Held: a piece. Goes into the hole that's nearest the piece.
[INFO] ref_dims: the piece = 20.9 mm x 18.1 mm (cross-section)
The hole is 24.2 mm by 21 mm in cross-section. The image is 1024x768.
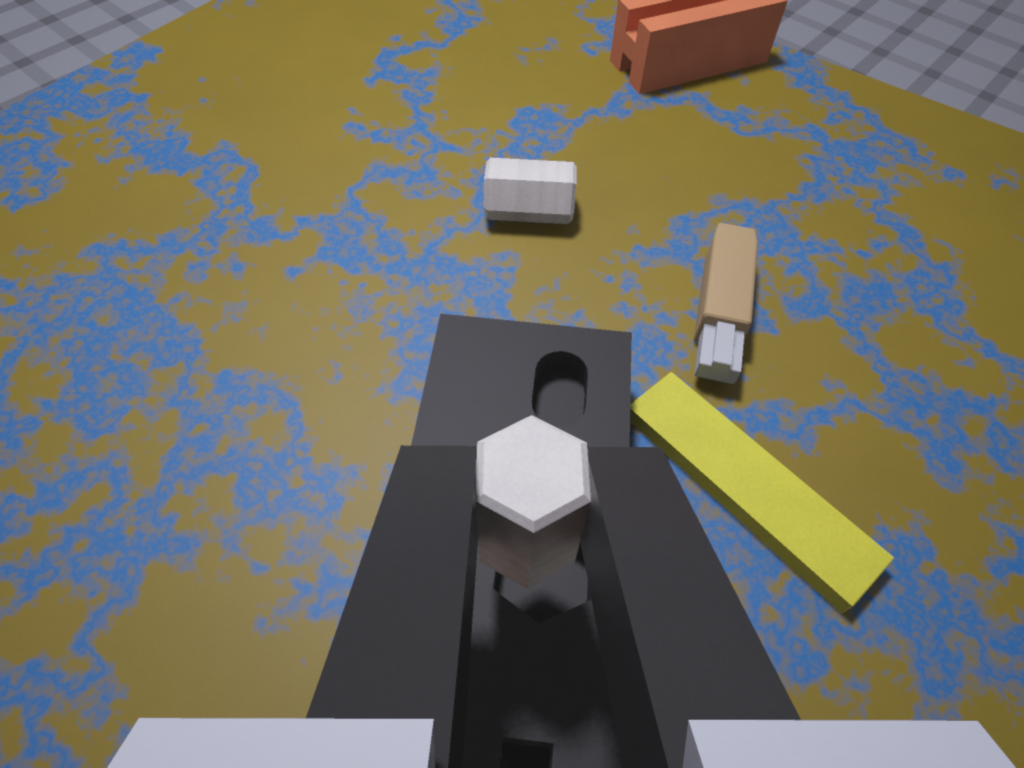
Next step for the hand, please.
Roll the piece 6° clockwise, as seen from its top. Shift the piece 4 mm to the right. Then push it straight in.

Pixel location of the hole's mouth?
(543, 566)

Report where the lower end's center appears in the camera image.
(526, 538)

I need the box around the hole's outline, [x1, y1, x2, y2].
[493, 517, 593, 620]

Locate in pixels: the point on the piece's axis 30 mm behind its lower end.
(532, 469)

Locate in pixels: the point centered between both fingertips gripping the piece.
(530, 489)

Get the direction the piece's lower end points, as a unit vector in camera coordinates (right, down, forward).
[-0.01, 0.56, 0.83]

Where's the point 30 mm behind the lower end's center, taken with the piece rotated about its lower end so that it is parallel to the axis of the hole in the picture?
(532, 469)

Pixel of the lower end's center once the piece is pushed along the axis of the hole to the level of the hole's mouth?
(524, 568)
